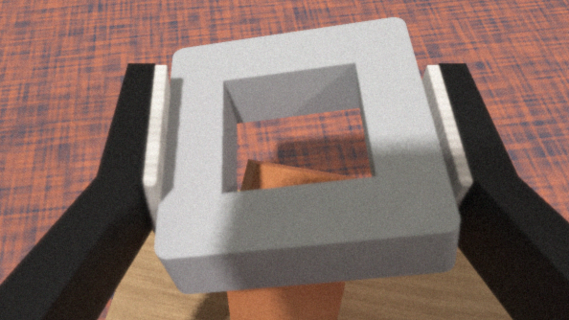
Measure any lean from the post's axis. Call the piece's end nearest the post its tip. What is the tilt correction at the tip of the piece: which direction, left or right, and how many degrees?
Left, 9°
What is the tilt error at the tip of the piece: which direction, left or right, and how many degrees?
Right, 9°
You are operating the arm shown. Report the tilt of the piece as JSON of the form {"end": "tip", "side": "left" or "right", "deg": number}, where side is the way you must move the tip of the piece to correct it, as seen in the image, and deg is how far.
{"end": "tip", "side": "left", "deg": 9}
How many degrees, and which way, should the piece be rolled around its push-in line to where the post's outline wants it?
13° clockwise.
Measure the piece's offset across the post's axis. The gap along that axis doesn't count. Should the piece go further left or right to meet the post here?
left
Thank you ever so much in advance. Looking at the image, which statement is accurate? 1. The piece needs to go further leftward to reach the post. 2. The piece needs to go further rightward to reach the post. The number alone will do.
1
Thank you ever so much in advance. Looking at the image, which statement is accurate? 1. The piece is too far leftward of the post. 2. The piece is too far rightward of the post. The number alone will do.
2
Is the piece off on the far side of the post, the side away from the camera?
Yes
